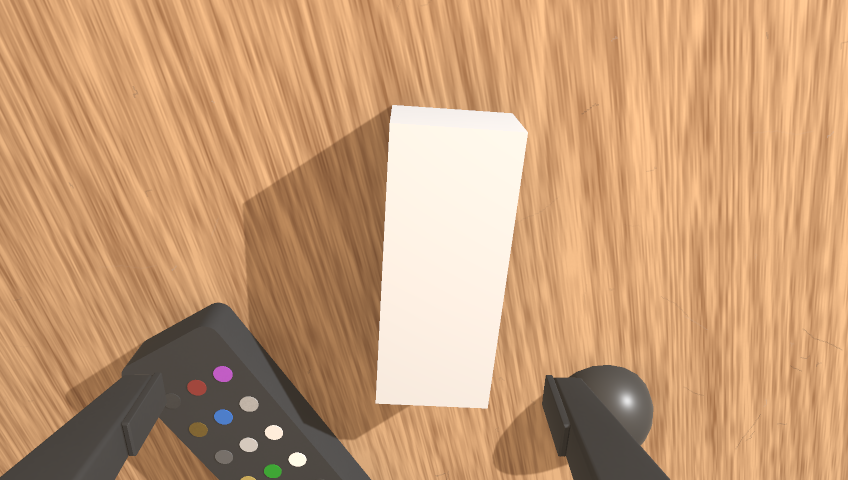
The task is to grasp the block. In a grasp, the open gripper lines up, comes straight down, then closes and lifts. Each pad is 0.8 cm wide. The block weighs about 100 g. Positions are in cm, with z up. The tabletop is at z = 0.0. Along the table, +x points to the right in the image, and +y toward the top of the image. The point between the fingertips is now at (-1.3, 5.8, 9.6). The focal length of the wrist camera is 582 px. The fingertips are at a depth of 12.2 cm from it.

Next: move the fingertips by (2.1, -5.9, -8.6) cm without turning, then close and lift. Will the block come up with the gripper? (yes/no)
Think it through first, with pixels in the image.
Open fingertips: (333, 370) and (537, 372)
Their height above the table: 1.0 cm
Way in: clear.
The fingers overlap it by 1.8 cm from their tips.
Width at the pads: 3.9 cm
Once gripped, the pads press on it head-on.
Weight: about 100 g
Center of mass: (441, 262), 4.9 cm horizontally from the middle of where it's gripped
The pads can hold that.
Answer: yes
